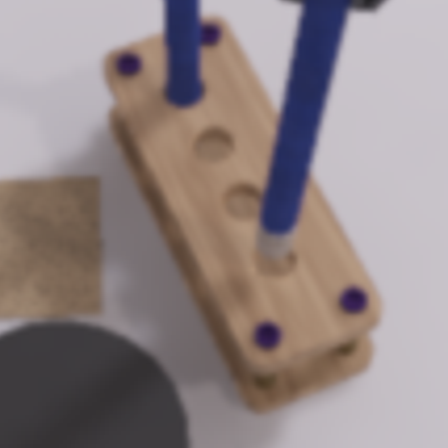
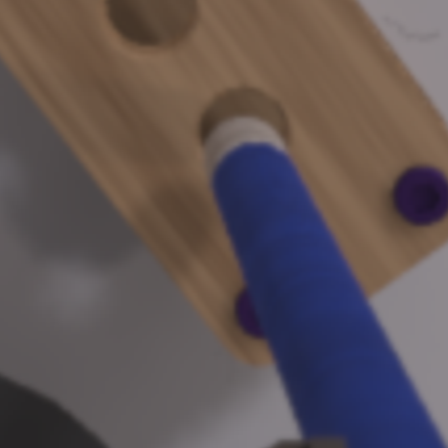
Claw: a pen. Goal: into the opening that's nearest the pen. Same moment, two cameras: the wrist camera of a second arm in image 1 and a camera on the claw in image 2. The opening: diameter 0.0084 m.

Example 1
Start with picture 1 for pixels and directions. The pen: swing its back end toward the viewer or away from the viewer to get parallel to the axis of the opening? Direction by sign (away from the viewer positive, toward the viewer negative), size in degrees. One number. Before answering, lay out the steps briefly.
Leading end at (273, 243)
50 mm back along its center line: (302, 112)
If it were straight, that would be at (282, 107)
The difference has a component of 3.2 px toward the viewer
At about 4.97 px/mm, that's 3.2 / 4.97 = 0.6 mm
Its back end leans asin(0.6 / 50) = 1° that way, so its leading end points away from the viewer
Answer: 1
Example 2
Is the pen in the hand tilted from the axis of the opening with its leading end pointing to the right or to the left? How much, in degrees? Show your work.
Leading end at (273, 243)
50 mm back along its center line: (302, 112)
If it were straight, that would be at (282, 107)
The difference has a component of 19.8 px to the right
At about 5.89 px/mm, that's 19.8 / 5.89 = 3.4 mm
Its back end leans asin(3.4 / 50) = 4° that way, so its leading end points to the left
Answer: left, 4°
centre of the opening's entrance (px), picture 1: (273, 259)
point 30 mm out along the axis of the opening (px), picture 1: (278, 185)
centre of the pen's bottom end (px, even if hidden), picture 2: (242, 155)
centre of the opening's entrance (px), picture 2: (241, 135)
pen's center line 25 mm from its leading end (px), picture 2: (275, 227)
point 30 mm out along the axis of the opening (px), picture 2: (255, 217)
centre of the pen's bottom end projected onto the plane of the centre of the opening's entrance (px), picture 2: (239, 137)
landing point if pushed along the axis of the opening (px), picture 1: (271, 260)
